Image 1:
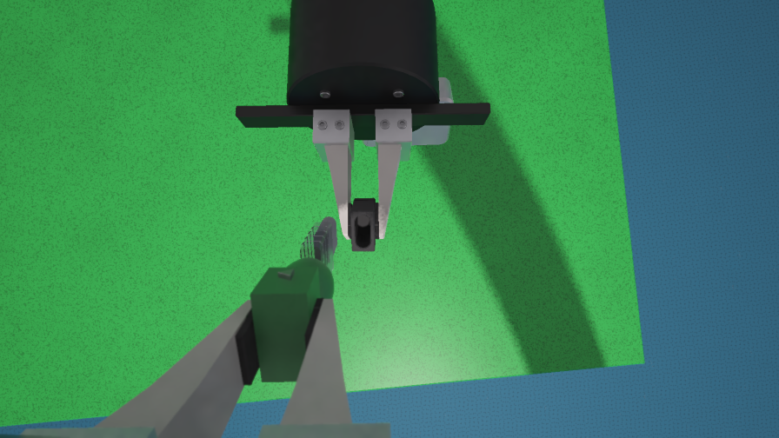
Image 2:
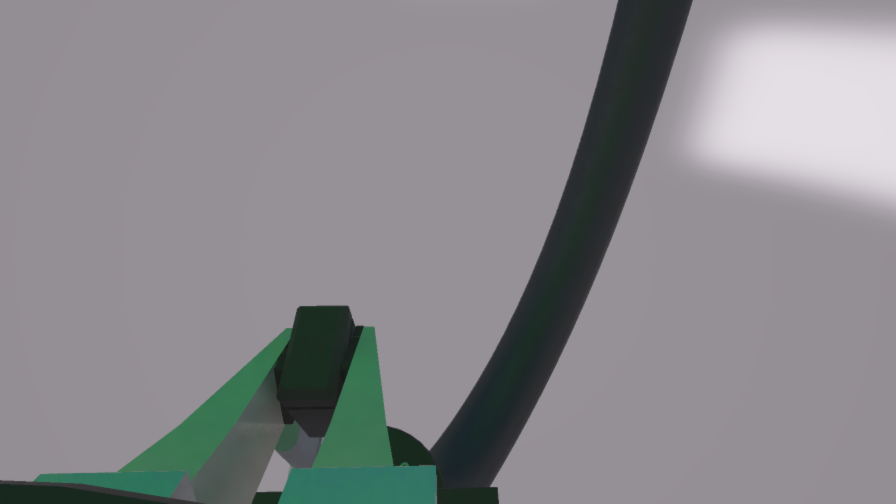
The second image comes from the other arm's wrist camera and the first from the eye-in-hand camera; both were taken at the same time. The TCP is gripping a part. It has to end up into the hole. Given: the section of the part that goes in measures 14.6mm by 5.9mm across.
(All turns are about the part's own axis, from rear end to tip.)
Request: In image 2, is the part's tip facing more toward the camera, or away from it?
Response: toward
